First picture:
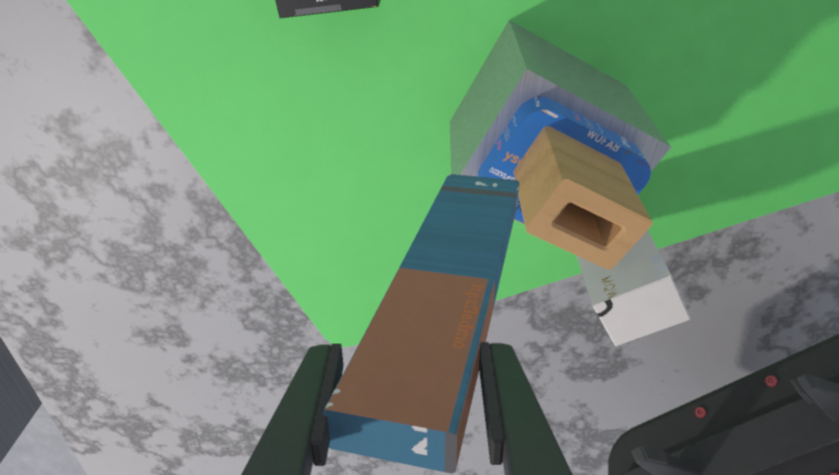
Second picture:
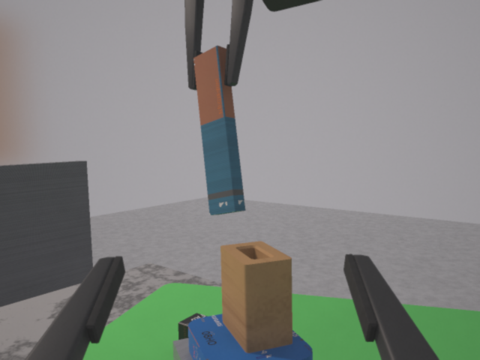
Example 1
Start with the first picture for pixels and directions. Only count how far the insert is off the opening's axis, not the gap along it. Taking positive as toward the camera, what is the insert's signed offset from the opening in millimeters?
+29.0 mm

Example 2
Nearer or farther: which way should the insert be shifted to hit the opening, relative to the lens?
Farther

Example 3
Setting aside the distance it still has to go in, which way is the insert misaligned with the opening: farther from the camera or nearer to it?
Nearer

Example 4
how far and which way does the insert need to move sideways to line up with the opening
27.0 mm right

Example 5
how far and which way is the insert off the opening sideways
27.0 mm left

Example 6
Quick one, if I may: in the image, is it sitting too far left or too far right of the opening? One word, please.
left

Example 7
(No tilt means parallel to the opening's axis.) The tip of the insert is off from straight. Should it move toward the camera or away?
toward

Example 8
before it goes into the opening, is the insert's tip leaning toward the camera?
no

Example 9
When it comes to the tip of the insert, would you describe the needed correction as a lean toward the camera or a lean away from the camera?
Toward

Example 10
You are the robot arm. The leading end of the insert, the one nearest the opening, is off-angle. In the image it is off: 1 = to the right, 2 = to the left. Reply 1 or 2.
1

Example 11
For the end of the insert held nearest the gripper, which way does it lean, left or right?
left

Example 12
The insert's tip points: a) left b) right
b

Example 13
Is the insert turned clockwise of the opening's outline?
No.

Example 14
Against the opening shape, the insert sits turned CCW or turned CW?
CCW

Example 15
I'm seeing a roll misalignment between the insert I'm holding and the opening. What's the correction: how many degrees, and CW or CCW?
28° CW
